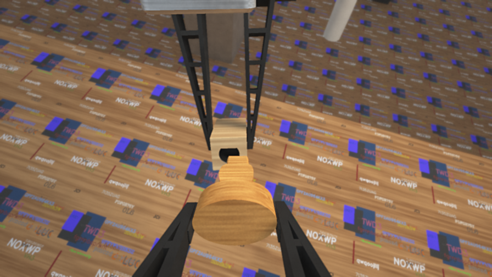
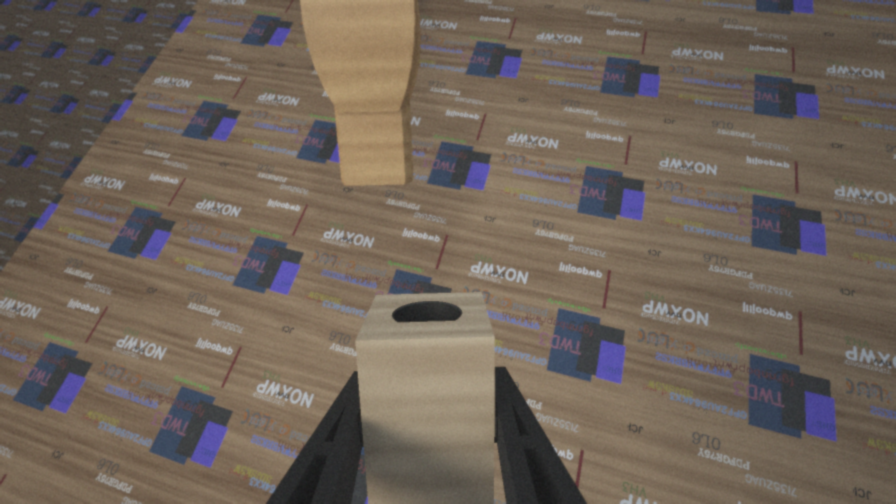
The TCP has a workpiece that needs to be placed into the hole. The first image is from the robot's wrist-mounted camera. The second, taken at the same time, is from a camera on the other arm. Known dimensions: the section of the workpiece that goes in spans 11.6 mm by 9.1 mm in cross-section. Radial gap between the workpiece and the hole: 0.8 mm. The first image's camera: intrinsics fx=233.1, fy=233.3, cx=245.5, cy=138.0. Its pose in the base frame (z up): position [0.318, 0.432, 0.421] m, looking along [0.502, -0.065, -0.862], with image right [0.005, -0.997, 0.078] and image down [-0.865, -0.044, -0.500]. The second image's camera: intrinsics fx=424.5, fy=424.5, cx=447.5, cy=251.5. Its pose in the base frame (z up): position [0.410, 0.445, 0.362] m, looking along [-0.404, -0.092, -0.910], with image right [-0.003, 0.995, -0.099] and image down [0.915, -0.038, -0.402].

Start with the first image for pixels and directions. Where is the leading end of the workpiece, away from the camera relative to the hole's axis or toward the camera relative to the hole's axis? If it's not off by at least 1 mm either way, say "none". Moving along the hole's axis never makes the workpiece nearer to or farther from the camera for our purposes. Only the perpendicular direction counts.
toward
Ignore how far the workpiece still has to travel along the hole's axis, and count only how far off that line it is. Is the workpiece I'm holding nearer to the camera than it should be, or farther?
It's nearer than it should be.
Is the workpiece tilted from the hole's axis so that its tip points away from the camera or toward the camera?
away
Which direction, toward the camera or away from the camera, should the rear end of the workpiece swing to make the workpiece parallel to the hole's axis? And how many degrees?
3° away
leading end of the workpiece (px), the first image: (237, 161)
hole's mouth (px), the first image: (229, 154)
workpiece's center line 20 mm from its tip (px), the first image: (236, 179)
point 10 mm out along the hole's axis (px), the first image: (228, 161)
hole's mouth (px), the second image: (427, 312)
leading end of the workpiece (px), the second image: (378, 182)
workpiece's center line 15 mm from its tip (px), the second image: (371, 83)
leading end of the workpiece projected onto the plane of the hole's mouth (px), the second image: (387, 332)
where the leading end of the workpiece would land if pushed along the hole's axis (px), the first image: (238, 142)
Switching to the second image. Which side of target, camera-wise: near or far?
Near.
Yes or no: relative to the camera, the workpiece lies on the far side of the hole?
No
